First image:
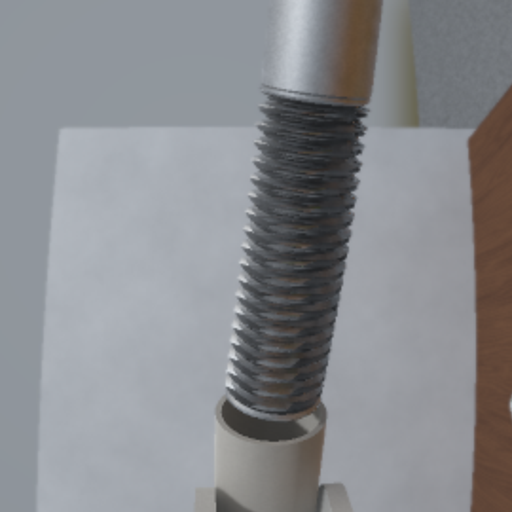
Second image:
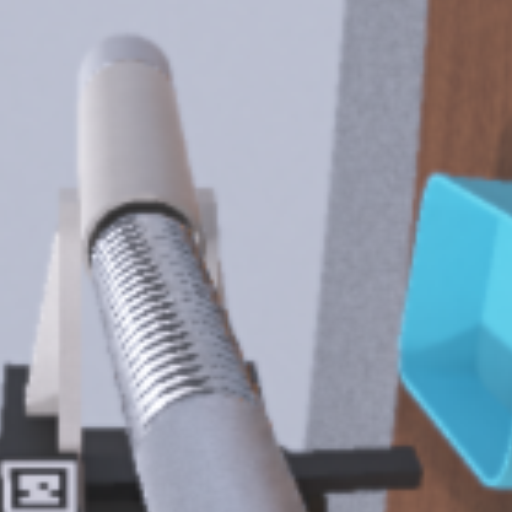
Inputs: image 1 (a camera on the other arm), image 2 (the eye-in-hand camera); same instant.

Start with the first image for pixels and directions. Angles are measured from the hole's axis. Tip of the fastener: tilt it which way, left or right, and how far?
5° to the right

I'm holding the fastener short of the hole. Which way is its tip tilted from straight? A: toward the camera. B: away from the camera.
A

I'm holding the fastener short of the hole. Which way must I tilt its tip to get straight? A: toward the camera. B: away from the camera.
B

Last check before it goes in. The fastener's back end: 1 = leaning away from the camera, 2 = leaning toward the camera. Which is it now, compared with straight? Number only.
1
